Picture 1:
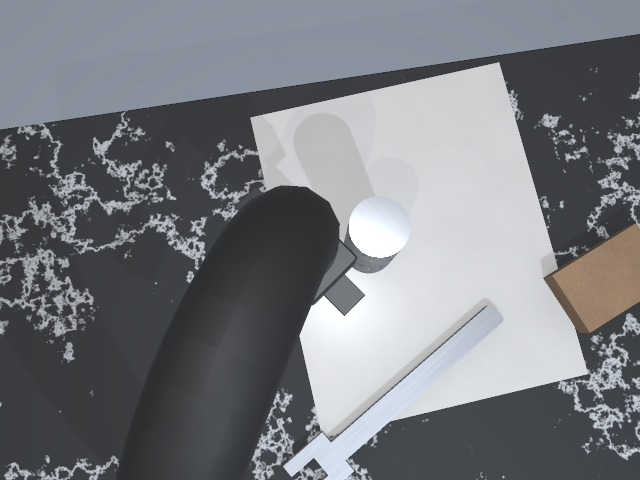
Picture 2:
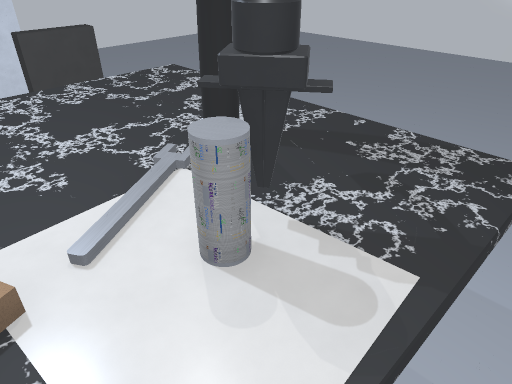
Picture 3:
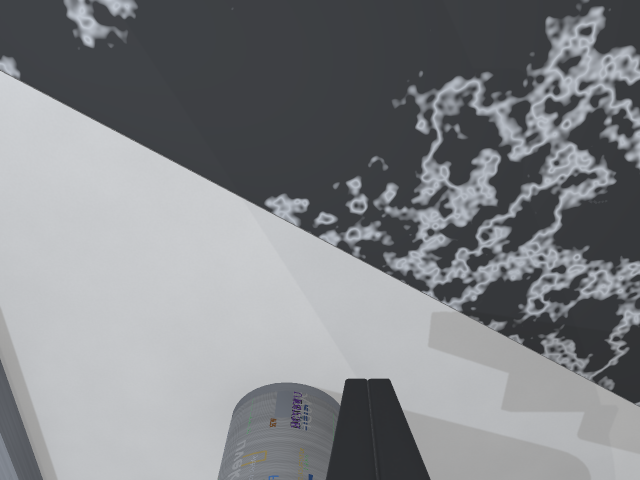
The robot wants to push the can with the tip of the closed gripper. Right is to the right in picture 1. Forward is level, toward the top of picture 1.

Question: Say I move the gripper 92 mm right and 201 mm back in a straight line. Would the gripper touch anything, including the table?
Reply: No.
